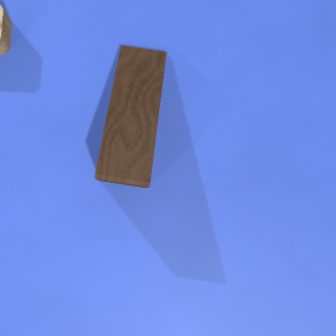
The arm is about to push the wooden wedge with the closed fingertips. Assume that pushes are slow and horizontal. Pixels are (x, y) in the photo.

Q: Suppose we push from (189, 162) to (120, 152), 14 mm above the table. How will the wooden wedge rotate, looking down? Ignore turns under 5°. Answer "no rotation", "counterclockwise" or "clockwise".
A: clockwise
